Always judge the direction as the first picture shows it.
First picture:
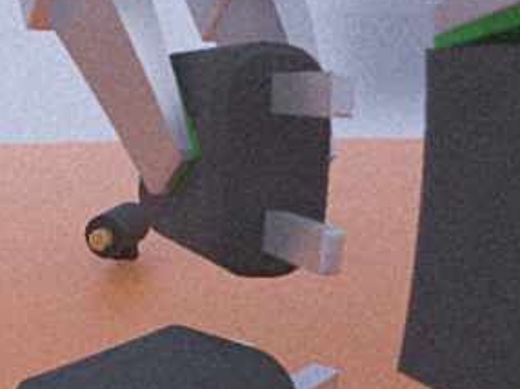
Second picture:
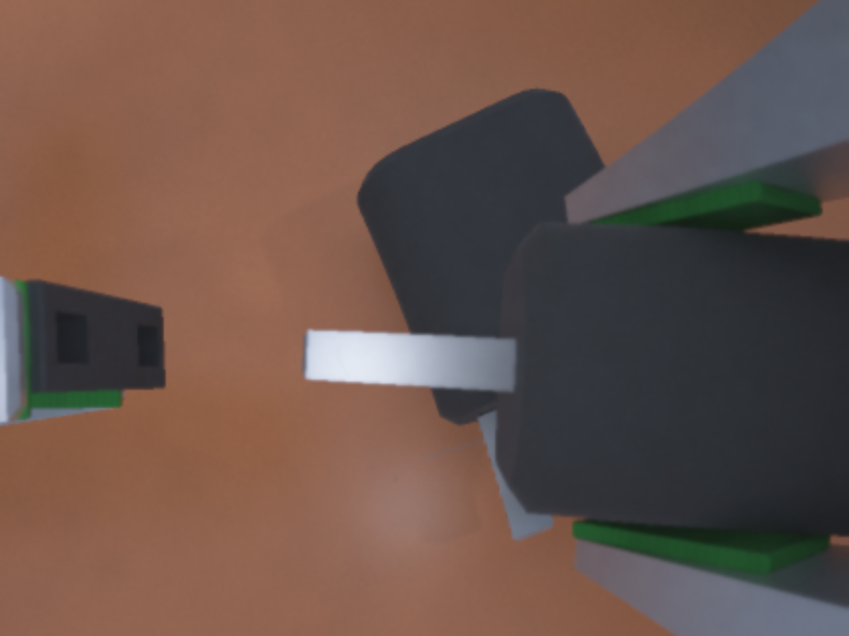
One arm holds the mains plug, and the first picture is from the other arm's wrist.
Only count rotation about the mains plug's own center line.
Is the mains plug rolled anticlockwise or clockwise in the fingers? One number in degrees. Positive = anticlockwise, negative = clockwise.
0
